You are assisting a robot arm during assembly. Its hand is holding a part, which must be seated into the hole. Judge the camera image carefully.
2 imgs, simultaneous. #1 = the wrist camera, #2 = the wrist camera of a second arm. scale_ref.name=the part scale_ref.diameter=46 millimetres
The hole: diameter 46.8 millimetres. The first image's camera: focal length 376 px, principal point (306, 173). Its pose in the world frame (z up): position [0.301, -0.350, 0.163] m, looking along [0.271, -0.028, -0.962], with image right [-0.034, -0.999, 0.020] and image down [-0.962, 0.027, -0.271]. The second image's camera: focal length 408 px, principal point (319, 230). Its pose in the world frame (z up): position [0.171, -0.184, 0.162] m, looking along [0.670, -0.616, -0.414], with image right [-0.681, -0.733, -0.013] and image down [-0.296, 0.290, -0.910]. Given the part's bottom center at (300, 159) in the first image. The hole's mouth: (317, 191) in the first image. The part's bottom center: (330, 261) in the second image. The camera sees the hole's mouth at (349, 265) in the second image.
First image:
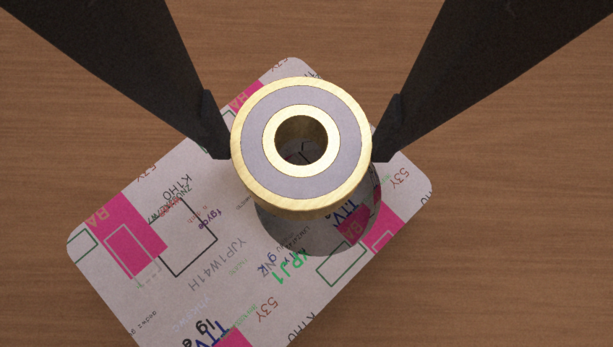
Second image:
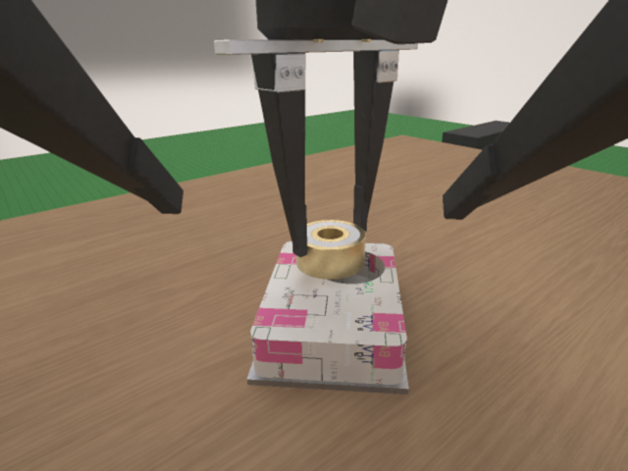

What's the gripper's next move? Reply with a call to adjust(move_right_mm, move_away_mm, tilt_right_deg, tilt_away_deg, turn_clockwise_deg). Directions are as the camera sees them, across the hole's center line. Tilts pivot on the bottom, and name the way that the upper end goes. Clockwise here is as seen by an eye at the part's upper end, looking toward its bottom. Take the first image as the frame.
adjust(7.3, -11.3, 0, 0, 0)

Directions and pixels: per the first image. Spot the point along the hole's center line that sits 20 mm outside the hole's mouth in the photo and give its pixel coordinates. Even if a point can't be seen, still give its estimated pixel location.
(320, 176)

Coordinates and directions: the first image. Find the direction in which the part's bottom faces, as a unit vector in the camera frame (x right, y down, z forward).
[-0.02, 0.27, 0.96]

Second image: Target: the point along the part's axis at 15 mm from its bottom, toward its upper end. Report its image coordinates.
(330, 241)

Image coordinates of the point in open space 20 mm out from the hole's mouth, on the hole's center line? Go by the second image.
(350, 237)

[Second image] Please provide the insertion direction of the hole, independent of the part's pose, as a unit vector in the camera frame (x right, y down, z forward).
[0.01, 0.91, 0.41]

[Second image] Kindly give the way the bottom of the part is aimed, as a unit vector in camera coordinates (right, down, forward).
[0.01, 0.91, 0.41]

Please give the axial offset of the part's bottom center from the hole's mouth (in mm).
0.1

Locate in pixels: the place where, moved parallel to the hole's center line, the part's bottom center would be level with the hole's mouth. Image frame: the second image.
(330, 261)

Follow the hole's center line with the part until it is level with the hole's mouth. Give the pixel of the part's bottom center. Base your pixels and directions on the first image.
(300, 159)
